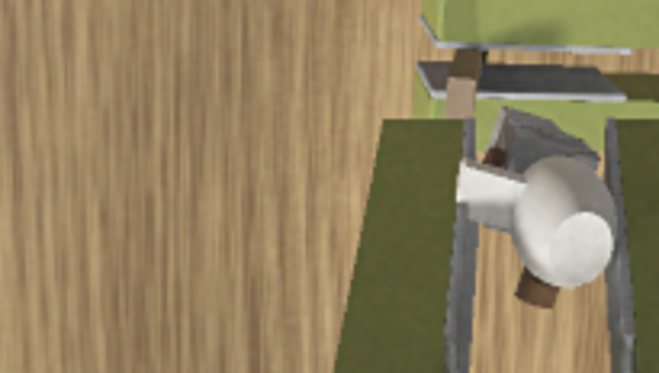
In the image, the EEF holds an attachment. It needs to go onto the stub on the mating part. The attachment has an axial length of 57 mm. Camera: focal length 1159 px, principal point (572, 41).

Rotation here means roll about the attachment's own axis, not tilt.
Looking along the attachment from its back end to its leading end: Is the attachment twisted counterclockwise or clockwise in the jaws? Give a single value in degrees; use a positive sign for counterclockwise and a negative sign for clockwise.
-18
